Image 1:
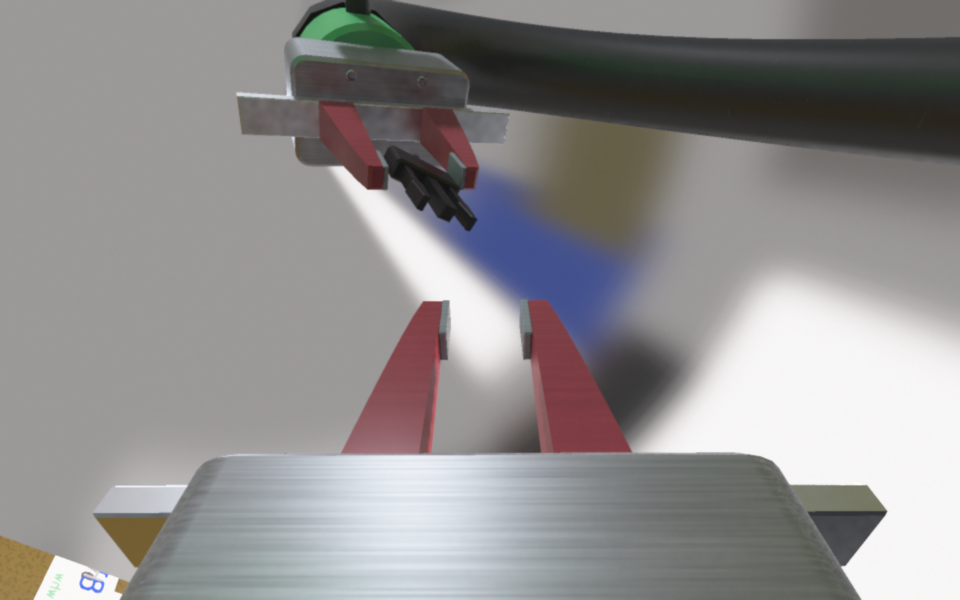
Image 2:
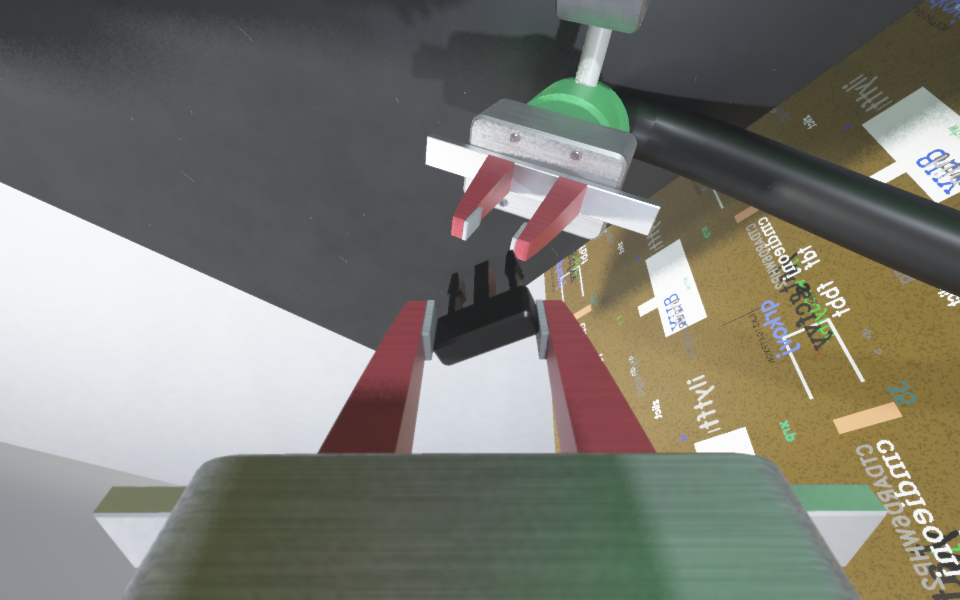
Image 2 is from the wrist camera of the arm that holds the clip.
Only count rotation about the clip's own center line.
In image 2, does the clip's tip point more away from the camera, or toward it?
away
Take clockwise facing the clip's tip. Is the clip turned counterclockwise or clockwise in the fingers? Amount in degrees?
clockwise, 25 deg
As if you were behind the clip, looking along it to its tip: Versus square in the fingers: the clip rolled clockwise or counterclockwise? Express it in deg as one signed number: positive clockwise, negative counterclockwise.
-25
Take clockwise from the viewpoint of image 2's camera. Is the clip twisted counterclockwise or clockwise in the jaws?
counterclockwise
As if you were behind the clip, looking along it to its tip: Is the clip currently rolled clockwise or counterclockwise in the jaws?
counterclockwise
